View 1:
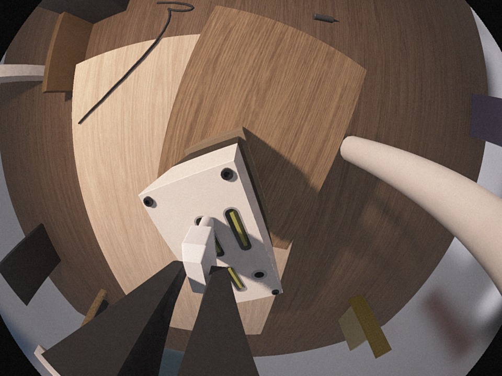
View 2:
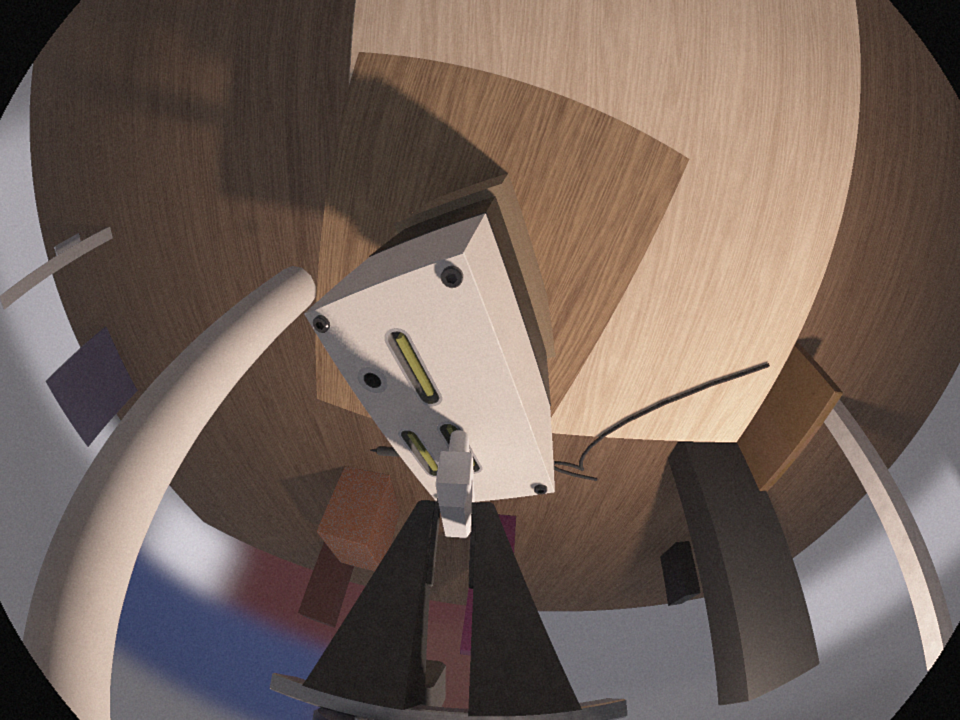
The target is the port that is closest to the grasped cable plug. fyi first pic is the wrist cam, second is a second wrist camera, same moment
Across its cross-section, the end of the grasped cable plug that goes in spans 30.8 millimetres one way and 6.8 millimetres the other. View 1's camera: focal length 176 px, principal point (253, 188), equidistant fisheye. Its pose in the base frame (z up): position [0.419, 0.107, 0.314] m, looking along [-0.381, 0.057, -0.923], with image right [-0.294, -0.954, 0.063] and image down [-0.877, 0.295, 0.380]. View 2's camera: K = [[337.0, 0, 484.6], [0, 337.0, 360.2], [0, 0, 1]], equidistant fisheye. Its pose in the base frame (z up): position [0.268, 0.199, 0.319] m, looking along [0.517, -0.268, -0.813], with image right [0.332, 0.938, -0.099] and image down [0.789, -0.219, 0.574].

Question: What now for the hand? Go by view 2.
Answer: Tilt the grasped cable plug's tail end 4° left, pivoting on its leading end. Turn it 20° counterclockwise, as seen from its tail end. Move the grasped cable plug 1 mm left and 2 mm toward the camera. Then slide it straight in.
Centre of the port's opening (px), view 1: (210, 238)
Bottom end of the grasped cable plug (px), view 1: (209, 238)
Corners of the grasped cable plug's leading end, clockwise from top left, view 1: (201, 215), (213, 216), (217, 256), (206, 255)
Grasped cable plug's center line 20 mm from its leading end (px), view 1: (201, 262)
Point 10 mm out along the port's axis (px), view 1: (208, 249)
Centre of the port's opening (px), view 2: (460, 449)
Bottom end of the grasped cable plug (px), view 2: (461, 455)
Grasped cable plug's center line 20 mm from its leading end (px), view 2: (456, 496)
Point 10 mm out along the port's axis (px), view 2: (456, 469)
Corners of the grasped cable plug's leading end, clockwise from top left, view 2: (450, 429), (468, 430), (470, 477), (455, 476)
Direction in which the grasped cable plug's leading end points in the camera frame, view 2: [0.03, -0.57, 0.82]
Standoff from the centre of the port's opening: 2 mm
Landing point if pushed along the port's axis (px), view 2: (461, 452)
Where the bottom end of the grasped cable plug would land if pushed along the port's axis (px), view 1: (209, 236)
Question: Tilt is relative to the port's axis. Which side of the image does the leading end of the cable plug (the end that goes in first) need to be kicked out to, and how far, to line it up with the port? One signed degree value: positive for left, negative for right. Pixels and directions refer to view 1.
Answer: 3°
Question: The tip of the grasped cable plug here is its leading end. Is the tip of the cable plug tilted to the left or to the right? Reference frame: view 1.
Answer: The tip is tilted to the right.
